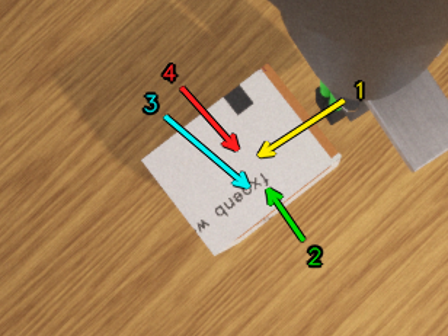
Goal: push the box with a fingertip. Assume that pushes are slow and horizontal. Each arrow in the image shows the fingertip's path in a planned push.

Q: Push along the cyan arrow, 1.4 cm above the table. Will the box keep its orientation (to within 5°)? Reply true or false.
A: false
